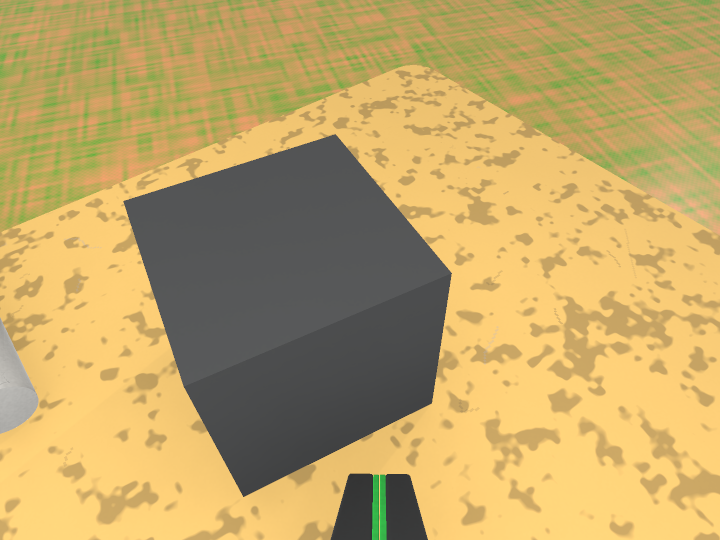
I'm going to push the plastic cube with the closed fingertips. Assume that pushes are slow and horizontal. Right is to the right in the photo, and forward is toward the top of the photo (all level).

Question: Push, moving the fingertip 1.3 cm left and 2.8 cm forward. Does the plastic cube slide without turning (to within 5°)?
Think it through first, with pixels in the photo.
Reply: The push goes from [379, 511] to [323, 394].
In the photo, it goes mostly up.
The center of mass is at [290, 310]. Projected to the push's height, it's at [298, 350].
The push's line passes through the center of mass.
Pushing up, through the center of mass, slides it with almost no turn.
Answer: Yes.

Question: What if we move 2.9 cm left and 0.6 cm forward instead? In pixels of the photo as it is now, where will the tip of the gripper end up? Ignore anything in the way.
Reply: [250, 483]

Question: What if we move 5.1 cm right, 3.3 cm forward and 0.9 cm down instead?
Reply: [568, 390]

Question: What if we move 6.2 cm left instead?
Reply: [93, 514]
